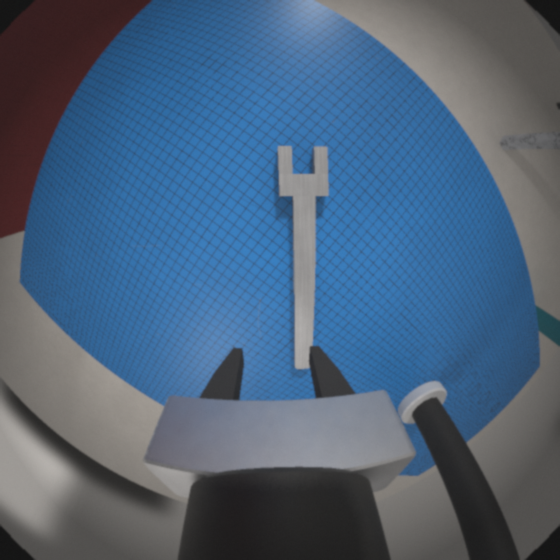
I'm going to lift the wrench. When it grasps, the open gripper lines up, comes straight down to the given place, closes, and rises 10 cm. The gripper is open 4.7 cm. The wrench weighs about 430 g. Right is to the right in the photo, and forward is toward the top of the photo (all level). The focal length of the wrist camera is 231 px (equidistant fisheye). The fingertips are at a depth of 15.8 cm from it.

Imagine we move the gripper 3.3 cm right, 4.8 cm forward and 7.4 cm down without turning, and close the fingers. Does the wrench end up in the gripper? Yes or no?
Yes
